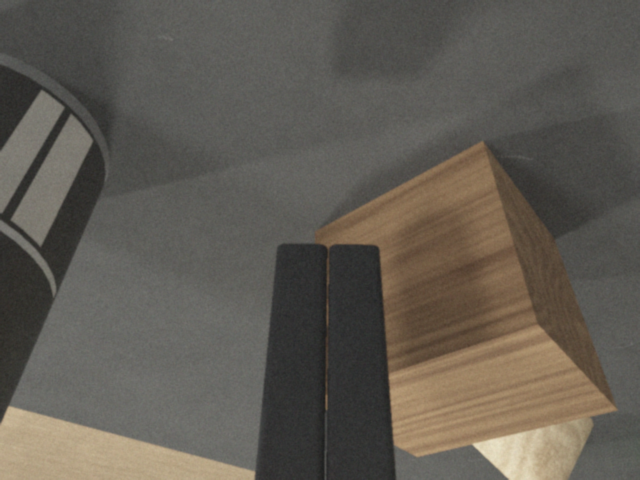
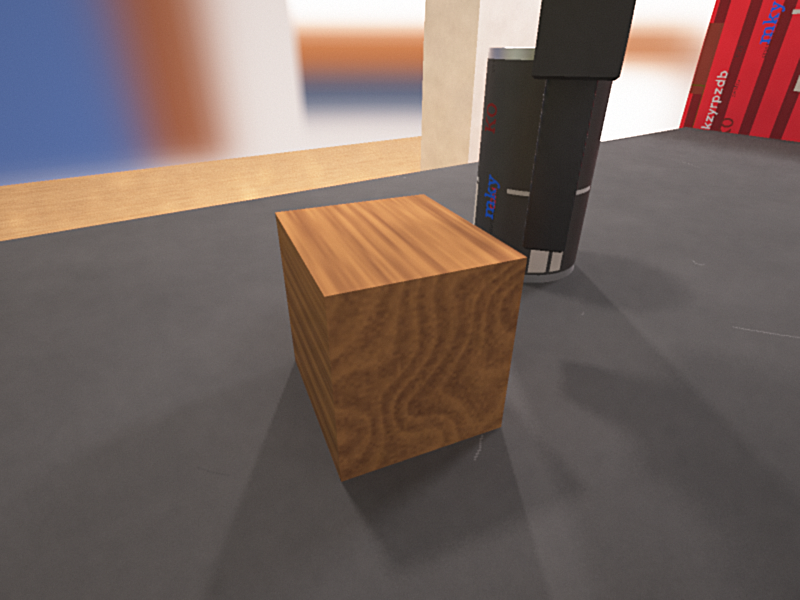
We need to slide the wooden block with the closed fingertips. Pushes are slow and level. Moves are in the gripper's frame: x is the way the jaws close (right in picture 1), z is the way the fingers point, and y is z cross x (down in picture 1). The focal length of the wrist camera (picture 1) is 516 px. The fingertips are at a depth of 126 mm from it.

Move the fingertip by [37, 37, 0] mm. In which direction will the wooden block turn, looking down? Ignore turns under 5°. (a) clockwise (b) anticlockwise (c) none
a

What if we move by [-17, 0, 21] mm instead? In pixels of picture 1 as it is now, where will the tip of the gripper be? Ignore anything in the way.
[265, 200]

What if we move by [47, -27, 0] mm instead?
[562, 181]

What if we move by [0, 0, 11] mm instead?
[328, 228]

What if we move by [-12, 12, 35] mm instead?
[288, 195]

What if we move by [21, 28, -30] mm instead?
[412, 428]

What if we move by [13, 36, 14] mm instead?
[369, 299]

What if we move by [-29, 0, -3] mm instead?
[209, 271]
